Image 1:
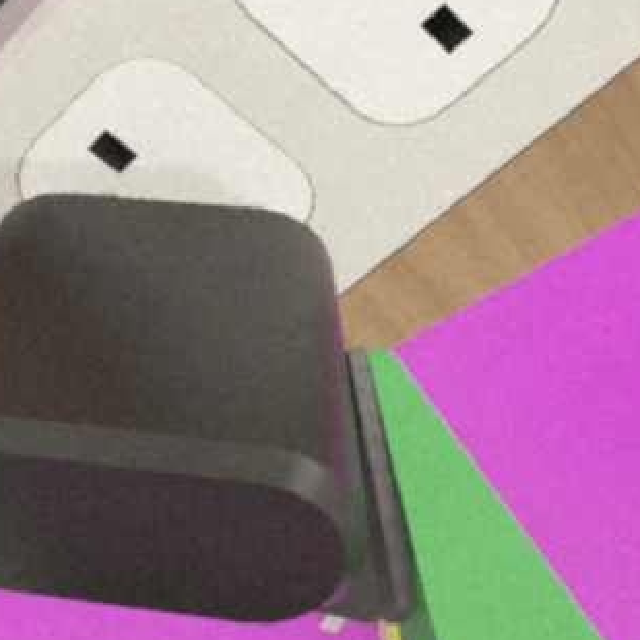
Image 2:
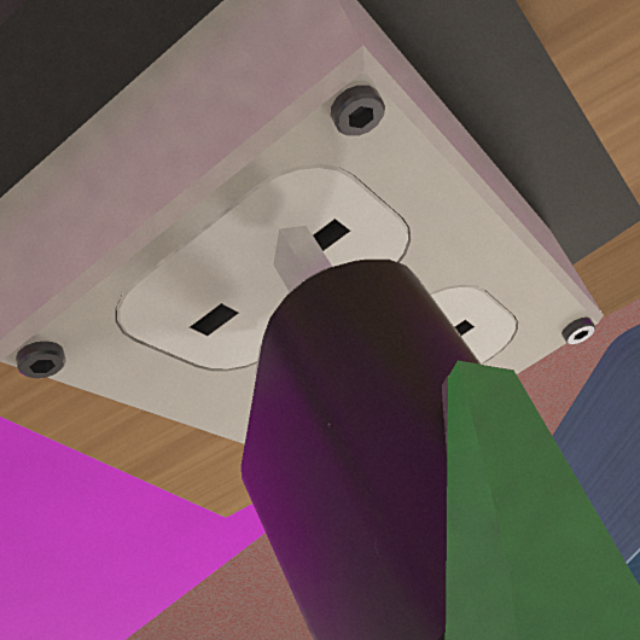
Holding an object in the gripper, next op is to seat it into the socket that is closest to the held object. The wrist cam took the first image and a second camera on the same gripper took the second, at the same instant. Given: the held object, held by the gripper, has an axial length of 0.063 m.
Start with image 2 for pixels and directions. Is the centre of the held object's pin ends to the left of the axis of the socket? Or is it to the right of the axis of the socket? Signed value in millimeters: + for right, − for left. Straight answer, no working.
0.1
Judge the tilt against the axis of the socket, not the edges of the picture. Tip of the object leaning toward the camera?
No
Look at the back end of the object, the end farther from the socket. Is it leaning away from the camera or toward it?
Toward it
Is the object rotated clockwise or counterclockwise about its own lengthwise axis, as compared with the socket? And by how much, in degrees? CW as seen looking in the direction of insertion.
41° counterclockwise
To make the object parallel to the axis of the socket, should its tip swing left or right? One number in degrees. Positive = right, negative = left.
6
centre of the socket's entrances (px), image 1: [166, 193]
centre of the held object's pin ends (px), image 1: [169, 207]
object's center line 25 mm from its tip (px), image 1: [153, 301]
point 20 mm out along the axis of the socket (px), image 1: [176, 269]
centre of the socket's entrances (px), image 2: [268, 280]
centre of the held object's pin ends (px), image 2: [277, 302]
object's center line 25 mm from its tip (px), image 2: [347, 426]
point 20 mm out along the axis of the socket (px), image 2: [310, 388]
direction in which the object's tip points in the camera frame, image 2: [-0.42, -0.68, 0.60]
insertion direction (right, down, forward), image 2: [-0.34, -0.79, 0.51]
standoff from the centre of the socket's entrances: 4.3 mm
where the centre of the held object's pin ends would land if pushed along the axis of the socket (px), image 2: [269, 280]
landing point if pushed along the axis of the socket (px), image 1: [167, 192]
